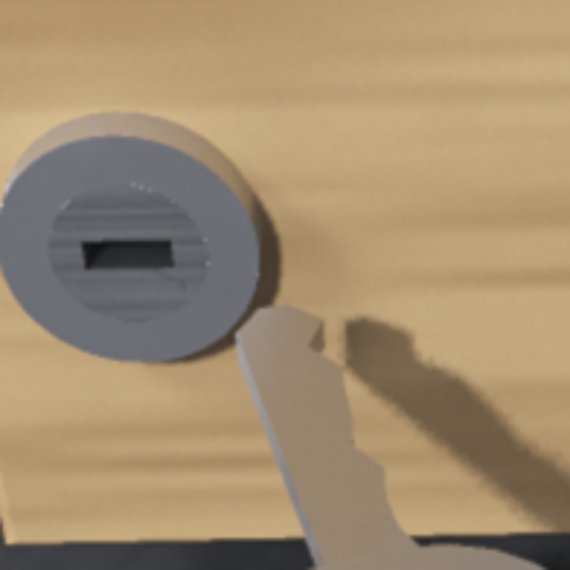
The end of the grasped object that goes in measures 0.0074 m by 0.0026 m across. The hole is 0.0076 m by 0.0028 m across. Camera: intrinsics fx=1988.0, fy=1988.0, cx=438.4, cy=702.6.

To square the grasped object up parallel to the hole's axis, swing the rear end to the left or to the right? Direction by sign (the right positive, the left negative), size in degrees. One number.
-15
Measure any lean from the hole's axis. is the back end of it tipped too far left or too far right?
right
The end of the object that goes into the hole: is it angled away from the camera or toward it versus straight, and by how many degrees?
Away from the camera, 5°
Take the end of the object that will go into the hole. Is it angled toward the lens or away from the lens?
Away from the lens
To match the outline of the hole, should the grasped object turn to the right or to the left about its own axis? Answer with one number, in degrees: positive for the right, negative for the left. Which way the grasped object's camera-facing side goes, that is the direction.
-1
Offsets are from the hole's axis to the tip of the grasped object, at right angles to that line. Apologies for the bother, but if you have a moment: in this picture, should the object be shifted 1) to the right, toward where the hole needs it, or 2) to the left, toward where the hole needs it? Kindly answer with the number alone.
2
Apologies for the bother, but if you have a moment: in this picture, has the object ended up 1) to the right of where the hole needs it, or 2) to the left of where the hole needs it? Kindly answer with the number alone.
1
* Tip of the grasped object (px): (274, 320)
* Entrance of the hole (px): (127, 254)
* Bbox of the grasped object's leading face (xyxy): [259, 304, 288, 336]
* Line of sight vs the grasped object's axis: 34 degrees
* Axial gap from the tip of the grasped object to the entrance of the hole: 9.7 mm
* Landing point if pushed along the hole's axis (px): (279, 254)
